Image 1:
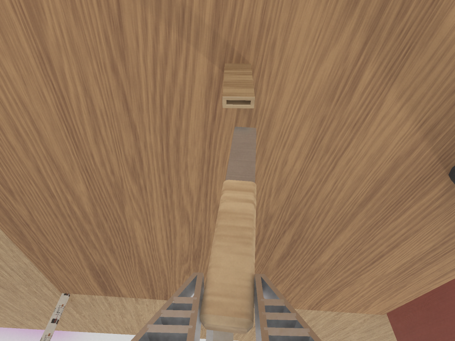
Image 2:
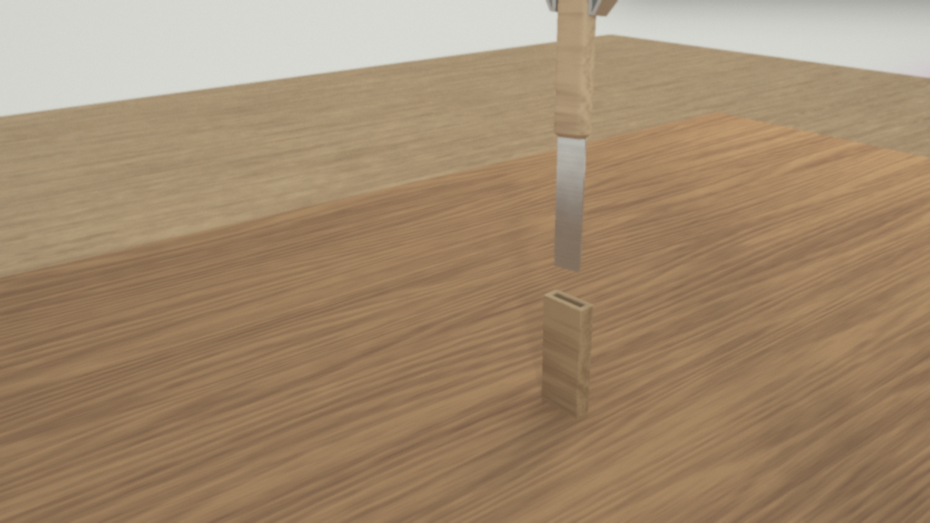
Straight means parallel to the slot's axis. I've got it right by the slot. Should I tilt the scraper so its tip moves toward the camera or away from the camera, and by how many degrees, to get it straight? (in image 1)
Tip toward the camera, 6°
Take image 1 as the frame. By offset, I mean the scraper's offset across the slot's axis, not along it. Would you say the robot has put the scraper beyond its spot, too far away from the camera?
Yes
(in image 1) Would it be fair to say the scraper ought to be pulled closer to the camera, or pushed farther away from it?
pulled
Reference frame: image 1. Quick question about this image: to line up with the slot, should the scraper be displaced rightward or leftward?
It should be displaced leftward.
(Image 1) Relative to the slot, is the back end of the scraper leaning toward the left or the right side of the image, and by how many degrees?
Toward the left side, 4 degrees
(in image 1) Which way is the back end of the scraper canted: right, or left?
It's canted left.
